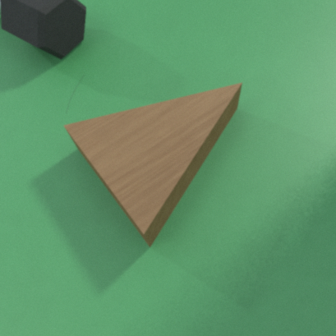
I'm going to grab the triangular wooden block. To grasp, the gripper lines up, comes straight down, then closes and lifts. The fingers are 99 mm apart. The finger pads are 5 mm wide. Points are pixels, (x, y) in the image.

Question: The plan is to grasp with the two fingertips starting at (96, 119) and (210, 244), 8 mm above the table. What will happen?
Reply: It's held firmly, and lifts cleanly.
